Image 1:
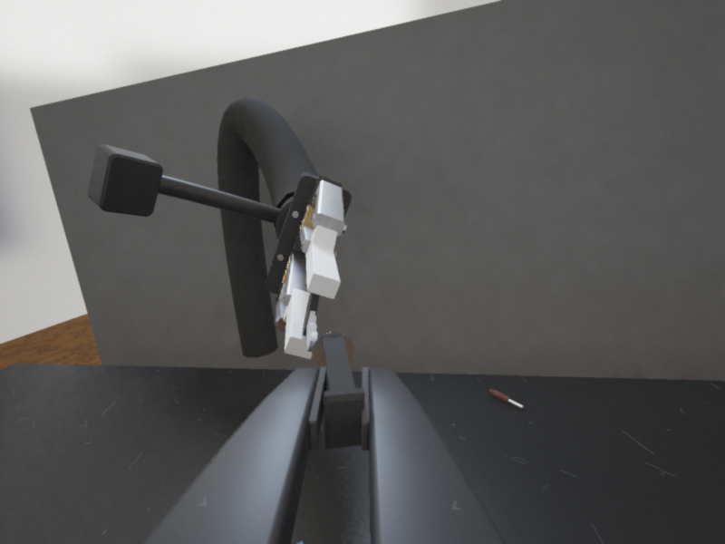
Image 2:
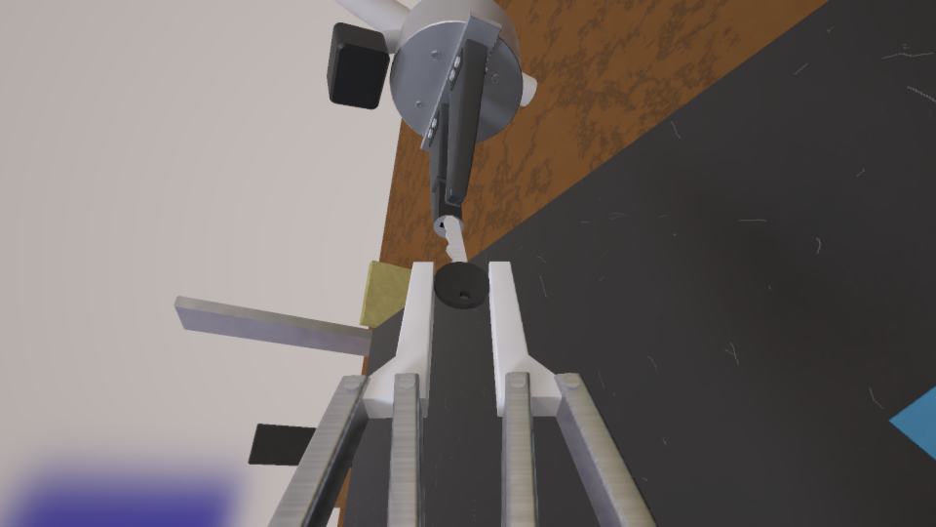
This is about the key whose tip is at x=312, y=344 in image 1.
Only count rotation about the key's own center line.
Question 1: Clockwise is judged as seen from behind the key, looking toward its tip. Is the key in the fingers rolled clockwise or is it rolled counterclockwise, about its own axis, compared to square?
clockwise

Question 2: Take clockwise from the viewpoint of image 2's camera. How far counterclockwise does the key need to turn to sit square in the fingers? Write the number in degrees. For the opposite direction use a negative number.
+7

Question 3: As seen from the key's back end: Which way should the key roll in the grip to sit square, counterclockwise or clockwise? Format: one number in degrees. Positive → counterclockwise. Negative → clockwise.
+7
